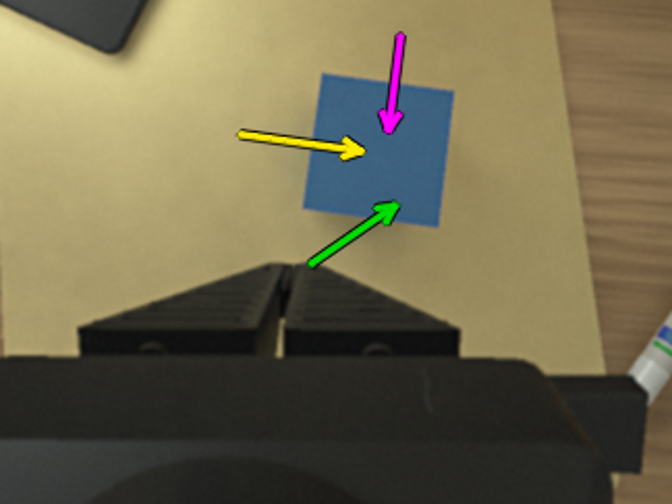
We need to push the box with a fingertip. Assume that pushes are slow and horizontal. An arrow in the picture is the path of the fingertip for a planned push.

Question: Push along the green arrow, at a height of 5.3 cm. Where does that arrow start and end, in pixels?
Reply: From (311, 263) to (395, 205)

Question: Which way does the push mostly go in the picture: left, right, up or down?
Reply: right

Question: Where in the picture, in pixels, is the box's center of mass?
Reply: (373, 155)

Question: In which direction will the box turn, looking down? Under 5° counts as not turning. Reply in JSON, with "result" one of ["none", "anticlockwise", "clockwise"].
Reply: {"result": "anticlockwise"}
